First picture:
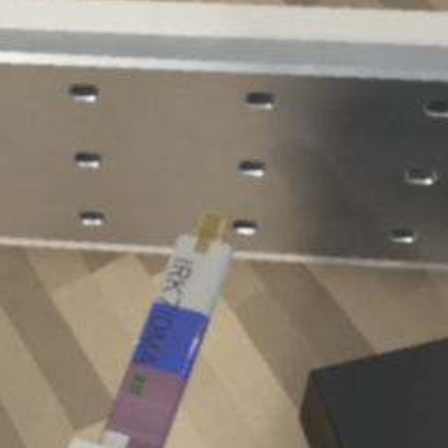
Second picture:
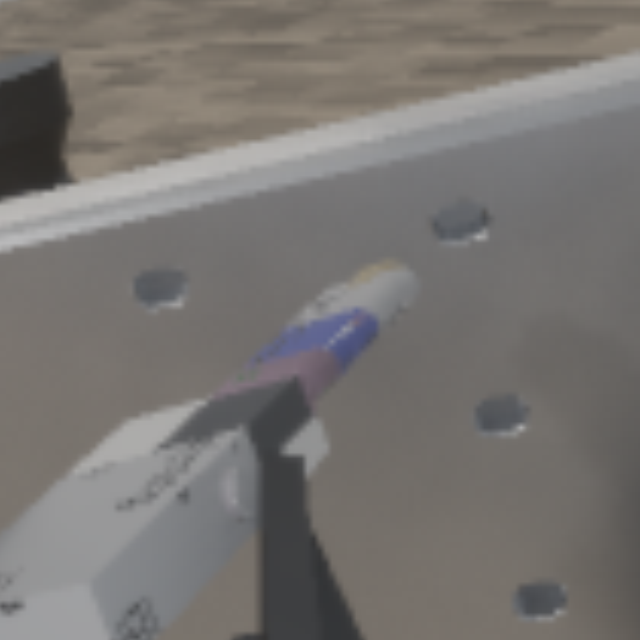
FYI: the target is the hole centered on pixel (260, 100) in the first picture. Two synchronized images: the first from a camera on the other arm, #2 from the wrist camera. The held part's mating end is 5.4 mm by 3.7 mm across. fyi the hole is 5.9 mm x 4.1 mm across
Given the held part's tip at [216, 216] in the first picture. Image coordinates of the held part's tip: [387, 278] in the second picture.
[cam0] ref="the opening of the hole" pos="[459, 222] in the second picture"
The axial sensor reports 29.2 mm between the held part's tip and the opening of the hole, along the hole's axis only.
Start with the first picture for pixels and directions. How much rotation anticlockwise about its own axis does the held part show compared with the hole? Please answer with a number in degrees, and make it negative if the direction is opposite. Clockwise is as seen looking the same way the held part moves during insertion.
8.3
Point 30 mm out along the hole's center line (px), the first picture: [262, 234]
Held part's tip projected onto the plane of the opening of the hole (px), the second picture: [379, 207]

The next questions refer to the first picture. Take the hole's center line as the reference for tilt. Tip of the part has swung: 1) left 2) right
2
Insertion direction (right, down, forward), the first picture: [0.10, -0.75, 0.65]

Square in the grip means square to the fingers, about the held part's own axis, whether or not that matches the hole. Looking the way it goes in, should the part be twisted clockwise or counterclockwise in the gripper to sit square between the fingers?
It should be twisted clockwise in the gripper.
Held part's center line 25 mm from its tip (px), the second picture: [312, 350]

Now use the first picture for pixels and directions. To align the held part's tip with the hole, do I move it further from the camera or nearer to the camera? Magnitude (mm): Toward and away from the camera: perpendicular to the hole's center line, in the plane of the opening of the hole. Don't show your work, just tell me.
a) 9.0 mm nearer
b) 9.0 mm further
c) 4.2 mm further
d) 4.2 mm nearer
c
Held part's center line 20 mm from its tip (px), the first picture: [181, 309]
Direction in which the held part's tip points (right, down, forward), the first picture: [0.38, -0.67, 0.64]

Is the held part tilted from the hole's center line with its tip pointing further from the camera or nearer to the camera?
Further

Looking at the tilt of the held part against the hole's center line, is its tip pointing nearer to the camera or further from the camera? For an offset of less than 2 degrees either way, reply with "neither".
Further
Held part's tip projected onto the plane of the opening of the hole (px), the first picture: [218, 86]
